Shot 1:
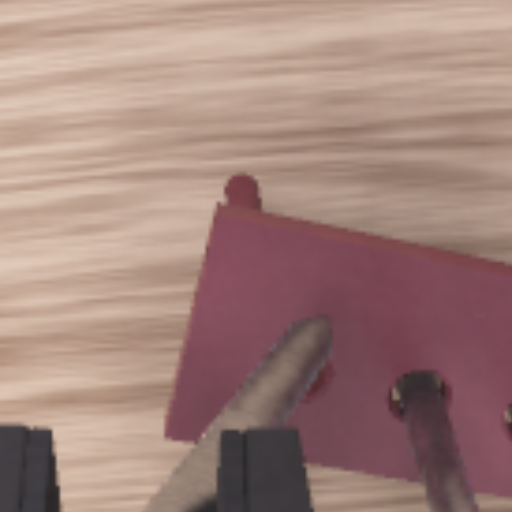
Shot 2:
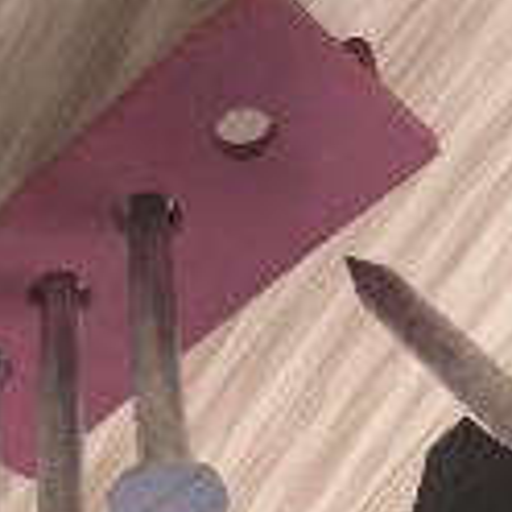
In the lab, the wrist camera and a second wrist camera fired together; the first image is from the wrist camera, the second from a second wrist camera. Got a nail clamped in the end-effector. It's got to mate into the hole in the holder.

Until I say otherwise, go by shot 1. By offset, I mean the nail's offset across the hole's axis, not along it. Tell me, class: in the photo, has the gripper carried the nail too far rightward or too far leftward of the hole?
It has carried it too far rightward.
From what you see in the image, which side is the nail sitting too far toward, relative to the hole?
The right
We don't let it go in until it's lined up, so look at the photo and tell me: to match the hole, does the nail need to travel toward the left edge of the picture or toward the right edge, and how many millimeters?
Toward the left edge, 4.6 mm
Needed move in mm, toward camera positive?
-14.5 mm
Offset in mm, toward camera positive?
14.5 mm
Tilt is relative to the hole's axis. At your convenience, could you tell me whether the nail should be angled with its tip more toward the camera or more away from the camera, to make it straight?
Toward
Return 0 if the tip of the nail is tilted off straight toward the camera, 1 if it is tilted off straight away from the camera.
1
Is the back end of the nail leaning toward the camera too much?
Yes
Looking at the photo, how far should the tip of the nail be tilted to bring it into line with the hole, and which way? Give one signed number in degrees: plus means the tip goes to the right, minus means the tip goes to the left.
-17.6°
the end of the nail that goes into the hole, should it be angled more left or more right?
left
